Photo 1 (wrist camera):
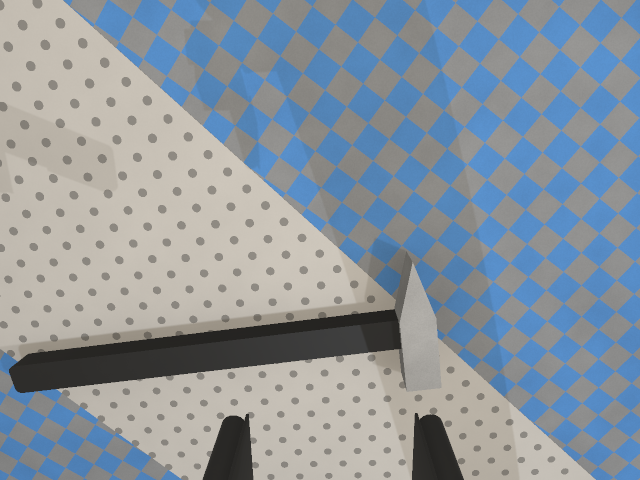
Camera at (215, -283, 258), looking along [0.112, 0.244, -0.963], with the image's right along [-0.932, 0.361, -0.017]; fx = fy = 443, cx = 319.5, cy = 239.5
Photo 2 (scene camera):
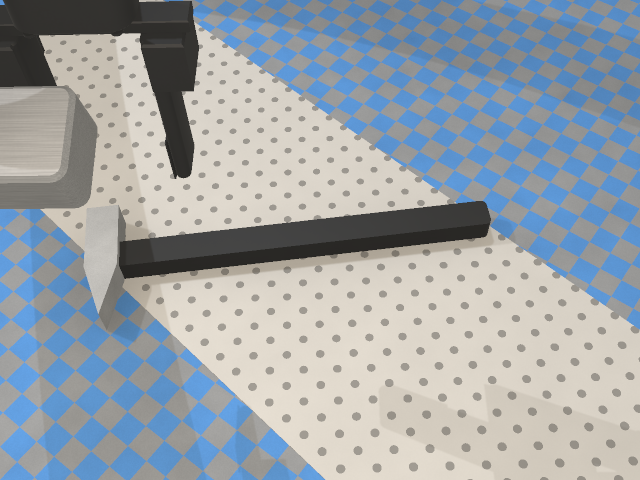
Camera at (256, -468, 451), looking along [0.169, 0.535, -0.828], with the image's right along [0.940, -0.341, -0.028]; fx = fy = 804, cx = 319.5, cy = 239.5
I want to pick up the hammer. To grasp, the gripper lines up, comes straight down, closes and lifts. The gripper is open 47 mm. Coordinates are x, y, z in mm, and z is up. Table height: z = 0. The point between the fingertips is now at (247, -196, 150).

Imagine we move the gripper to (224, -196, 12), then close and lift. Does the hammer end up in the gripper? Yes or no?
No

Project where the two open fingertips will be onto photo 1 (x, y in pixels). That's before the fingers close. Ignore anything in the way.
(326, 267) and (407, 266)

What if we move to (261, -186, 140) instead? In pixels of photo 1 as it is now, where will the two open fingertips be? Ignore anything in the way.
(230, 461) and (375, 461)

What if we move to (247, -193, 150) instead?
(256, 457) and (417, 457)
